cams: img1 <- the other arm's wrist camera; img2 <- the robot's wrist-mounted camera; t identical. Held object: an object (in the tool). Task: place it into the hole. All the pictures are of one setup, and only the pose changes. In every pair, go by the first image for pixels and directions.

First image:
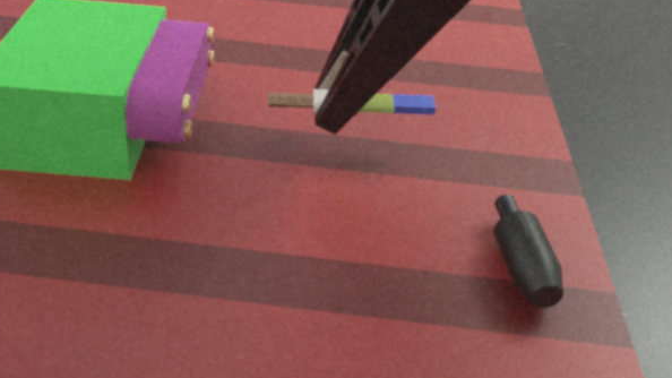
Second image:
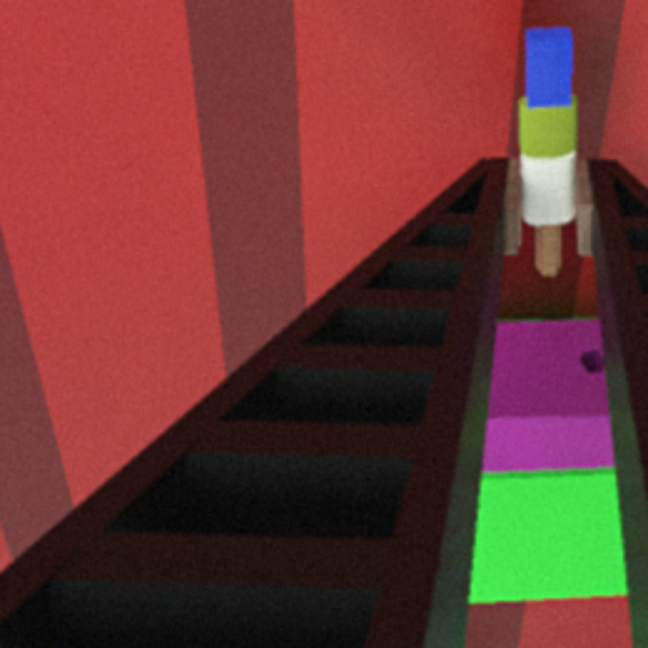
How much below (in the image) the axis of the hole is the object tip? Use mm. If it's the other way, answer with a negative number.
-3
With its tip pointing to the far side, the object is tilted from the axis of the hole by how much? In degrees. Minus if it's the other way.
-2
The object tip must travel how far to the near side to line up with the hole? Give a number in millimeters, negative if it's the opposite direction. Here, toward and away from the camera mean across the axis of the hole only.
+9
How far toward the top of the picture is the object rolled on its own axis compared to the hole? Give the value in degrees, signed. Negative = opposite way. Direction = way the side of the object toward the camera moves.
-1

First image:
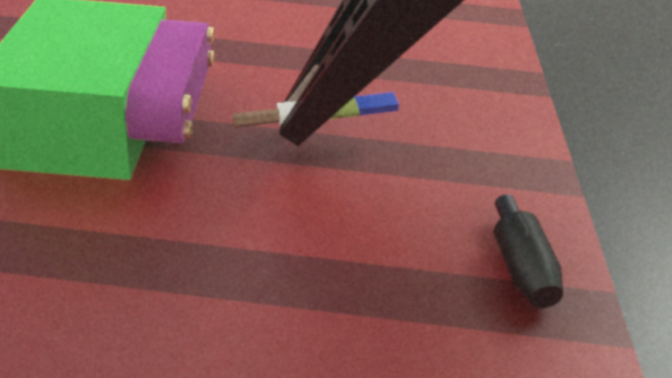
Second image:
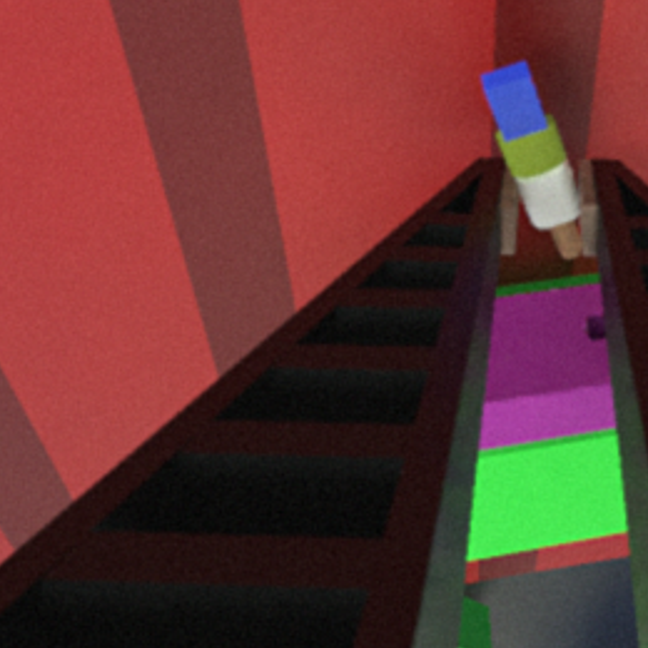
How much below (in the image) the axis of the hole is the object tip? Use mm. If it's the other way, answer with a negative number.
+4
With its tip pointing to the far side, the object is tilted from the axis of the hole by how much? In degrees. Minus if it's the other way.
-8
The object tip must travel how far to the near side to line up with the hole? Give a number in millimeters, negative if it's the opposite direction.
+7
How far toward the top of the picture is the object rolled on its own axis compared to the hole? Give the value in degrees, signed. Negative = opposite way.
-3

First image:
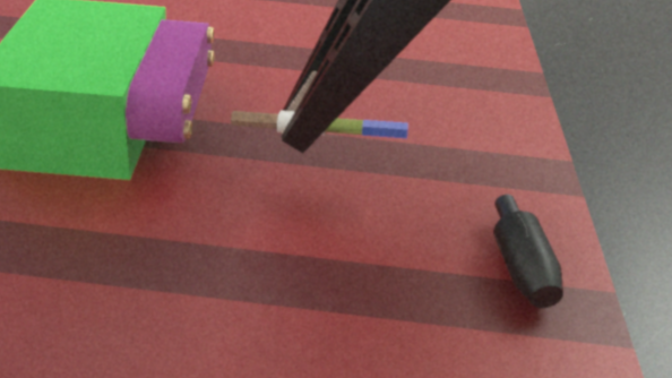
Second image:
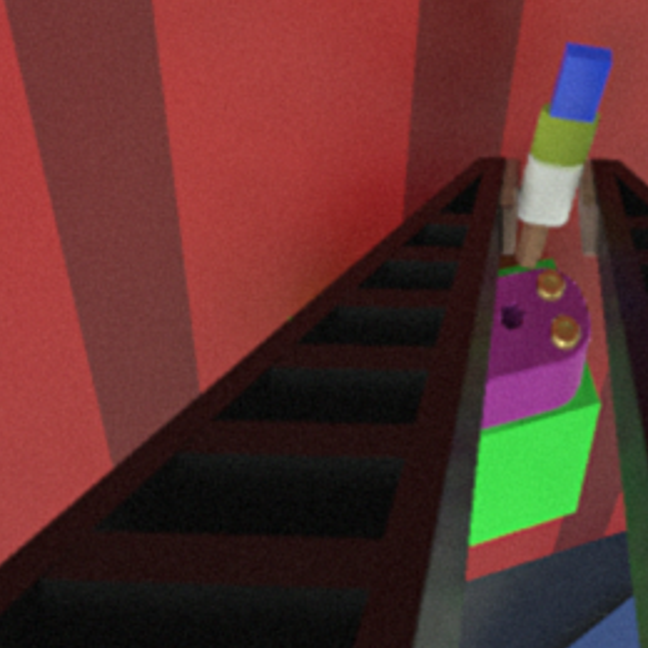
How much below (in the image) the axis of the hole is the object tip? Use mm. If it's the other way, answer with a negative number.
+3
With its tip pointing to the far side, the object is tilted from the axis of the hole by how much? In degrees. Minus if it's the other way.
+6
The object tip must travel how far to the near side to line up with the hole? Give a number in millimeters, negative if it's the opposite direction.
-1
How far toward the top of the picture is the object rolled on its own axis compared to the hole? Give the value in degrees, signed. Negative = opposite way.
+17

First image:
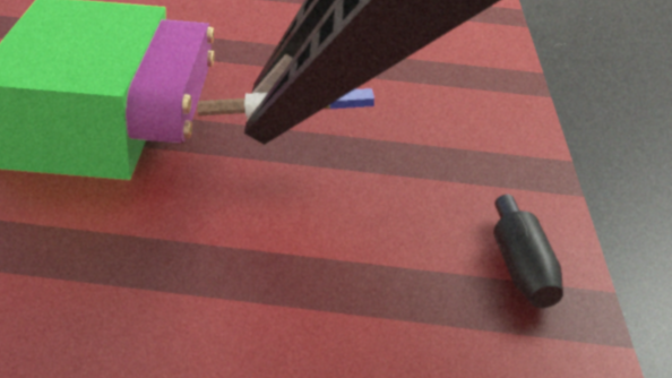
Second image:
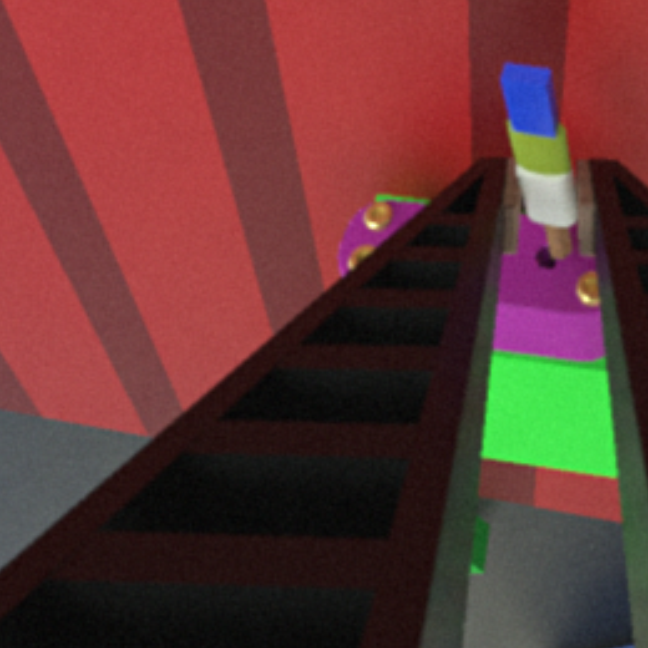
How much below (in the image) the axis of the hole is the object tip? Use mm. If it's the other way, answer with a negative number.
+1
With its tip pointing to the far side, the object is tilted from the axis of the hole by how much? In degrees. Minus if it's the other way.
0
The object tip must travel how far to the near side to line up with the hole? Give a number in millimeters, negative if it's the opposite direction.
-2
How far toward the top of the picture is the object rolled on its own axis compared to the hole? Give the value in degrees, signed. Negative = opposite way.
+8
